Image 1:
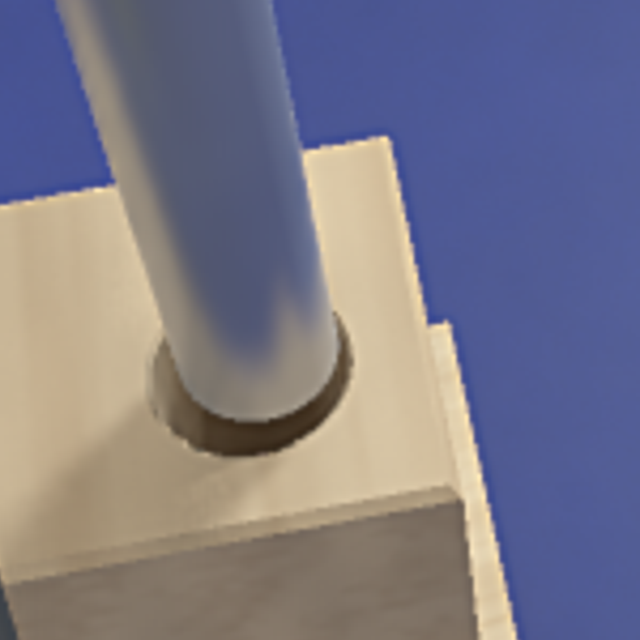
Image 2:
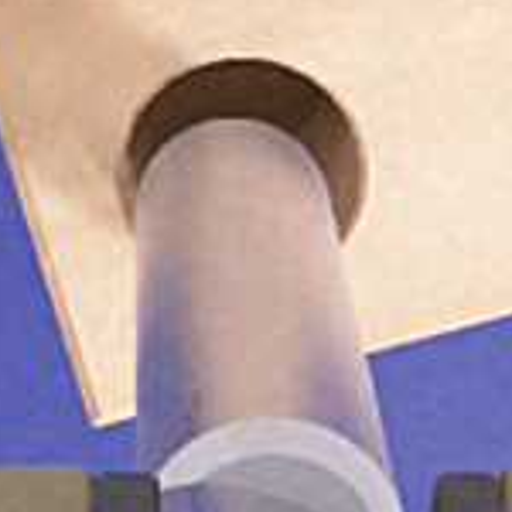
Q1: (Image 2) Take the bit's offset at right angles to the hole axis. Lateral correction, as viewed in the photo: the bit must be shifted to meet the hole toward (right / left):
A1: Right
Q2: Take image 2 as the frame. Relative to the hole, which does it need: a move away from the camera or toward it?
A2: toward
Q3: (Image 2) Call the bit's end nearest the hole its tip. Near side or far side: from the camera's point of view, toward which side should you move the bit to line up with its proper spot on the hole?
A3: Near side
